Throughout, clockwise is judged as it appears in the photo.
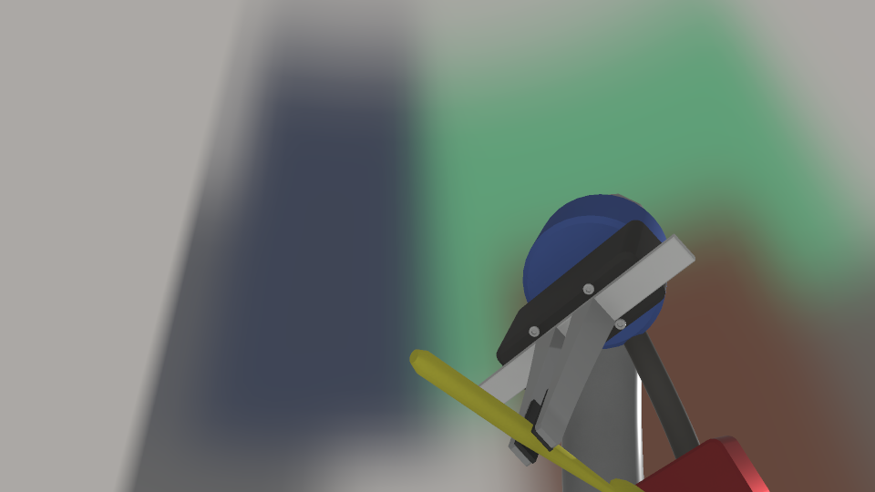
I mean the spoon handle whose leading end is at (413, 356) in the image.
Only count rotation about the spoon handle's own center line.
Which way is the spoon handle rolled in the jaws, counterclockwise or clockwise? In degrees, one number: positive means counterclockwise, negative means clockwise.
3
